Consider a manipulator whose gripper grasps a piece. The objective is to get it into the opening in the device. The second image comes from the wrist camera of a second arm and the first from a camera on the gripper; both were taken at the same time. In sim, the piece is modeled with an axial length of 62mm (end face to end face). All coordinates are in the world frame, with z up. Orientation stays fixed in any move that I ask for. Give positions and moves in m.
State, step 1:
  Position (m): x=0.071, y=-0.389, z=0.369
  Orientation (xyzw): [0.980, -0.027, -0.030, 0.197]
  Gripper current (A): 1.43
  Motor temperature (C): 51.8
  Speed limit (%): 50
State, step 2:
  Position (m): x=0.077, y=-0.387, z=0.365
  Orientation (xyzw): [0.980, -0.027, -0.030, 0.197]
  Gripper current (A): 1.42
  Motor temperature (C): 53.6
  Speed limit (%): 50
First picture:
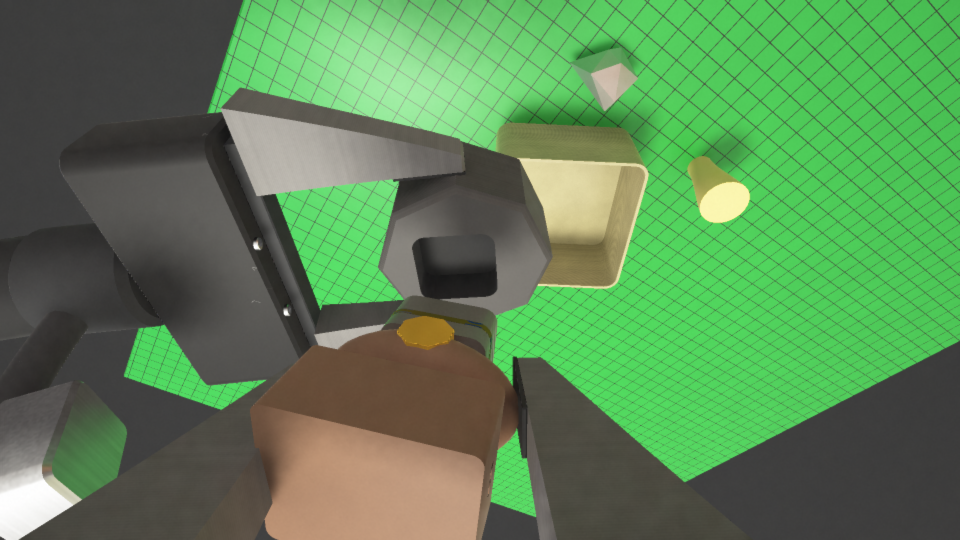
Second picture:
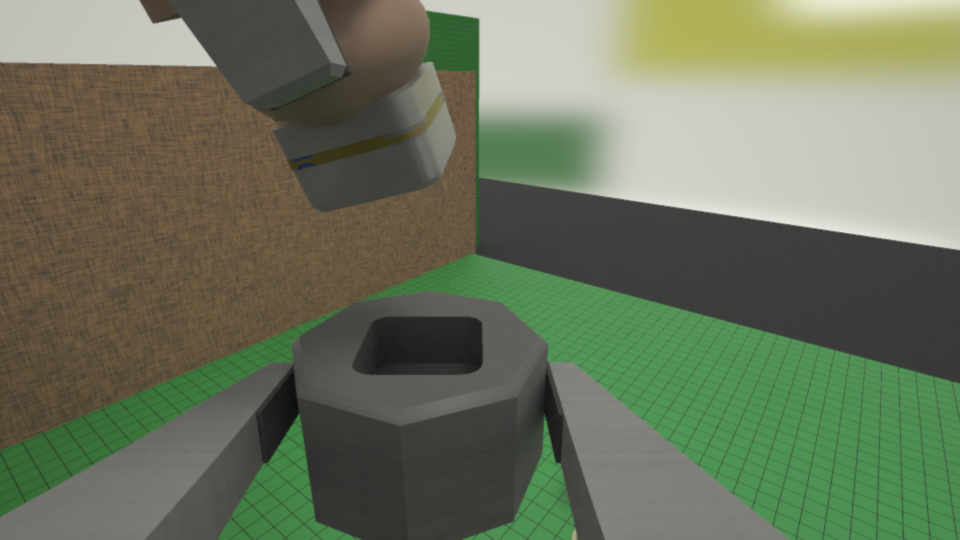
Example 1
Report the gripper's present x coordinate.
0.077
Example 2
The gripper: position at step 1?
x=0.071, y=-0.389, z=0.369
